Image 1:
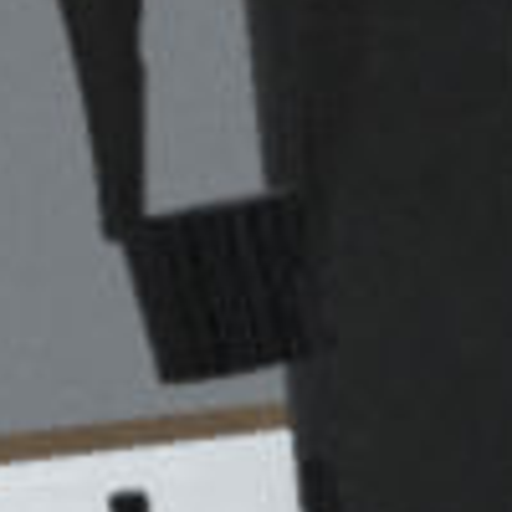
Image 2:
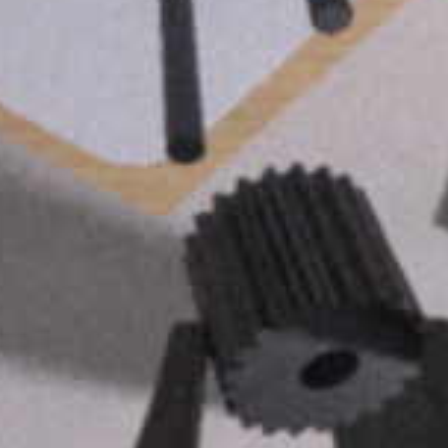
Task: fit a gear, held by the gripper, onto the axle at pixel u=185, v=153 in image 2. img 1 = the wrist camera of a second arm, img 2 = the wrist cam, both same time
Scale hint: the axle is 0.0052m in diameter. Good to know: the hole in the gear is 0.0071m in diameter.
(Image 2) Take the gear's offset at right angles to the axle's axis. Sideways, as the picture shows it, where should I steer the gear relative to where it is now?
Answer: Further left

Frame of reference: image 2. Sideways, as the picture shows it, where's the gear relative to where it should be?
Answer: Too far right

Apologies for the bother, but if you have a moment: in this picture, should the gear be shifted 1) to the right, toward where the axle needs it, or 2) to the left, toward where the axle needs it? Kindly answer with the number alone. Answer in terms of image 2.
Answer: 2

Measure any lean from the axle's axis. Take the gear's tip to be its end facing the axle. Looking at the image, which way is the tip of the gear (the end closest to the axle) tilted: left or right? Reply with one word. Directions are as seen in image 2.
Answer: left

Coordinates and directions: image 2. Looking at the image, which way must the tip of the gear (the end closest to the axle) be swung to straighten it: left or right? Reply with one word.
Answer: right

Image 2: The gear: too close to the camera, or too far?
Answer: Too far

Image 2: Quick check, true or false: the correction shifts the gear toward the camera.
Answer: True

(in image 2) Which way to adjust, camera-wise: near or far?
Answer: Near.
